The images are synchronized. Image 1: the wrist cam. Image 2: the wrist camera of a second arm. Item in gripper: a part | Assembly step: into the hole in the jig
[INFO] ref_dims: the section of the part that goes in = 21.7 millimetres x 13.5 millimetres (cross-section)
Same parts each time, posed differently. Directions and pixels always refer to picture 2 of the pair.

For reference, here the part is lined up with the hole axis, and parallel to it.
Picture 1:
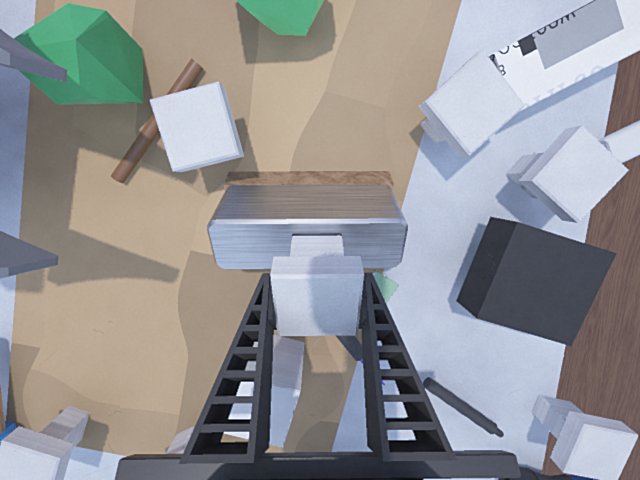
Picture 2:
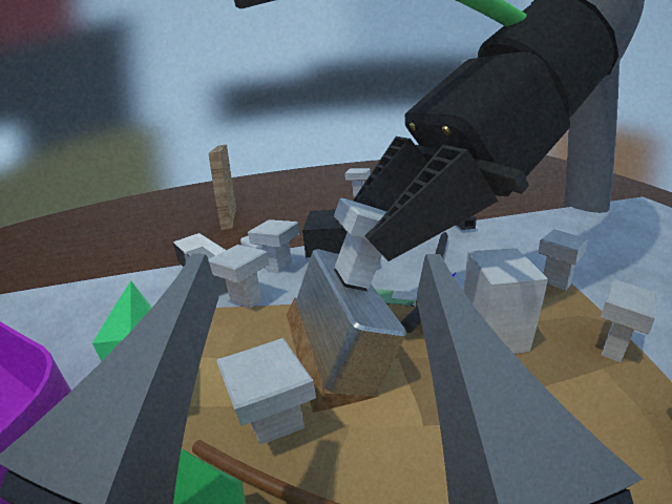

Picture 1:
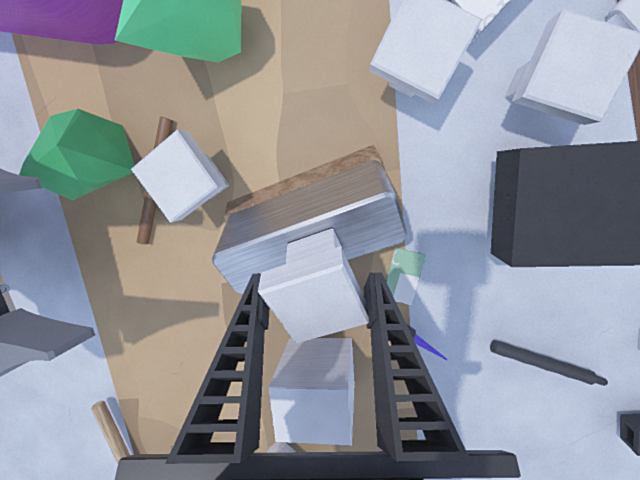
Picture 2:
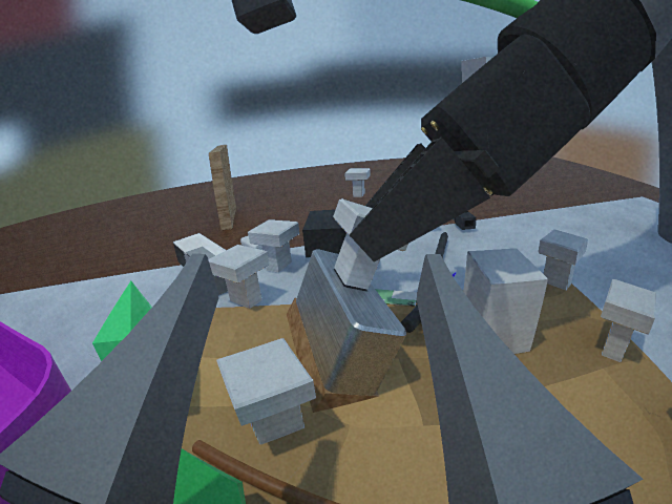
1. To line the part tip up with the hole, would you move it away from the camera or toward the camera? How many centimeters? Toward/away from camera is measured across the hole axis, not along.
0.00 cm

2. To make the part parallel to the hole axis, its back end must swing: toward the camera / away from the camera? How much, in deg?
0°

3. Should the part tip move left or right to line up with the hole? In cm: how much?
Right, 0.01 cm

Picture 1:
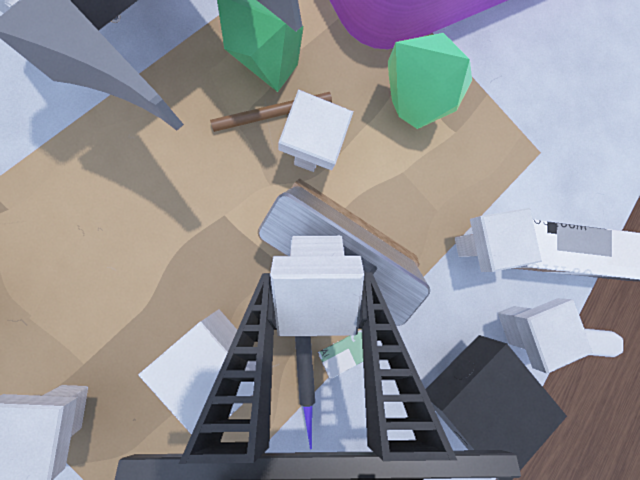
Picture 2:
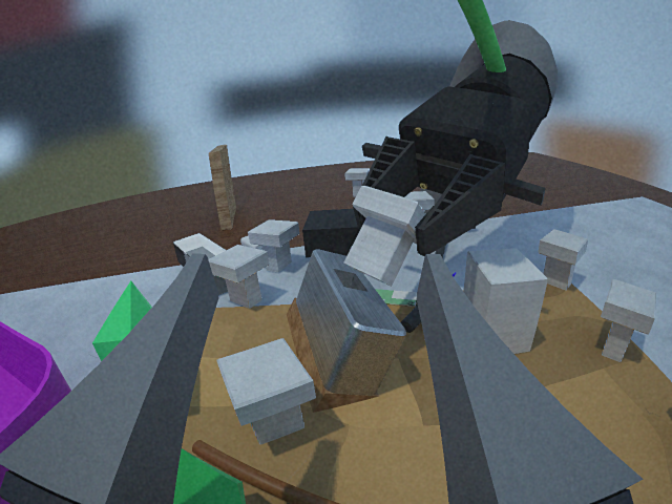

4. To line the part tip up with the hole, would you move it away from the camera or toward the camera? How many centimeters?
Away, 1.85 cm

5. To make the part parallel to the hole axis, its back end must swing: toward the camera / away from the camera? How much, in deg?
Toward, 20°

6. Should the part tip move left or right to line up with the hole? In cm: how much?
Left, 0.71 cm
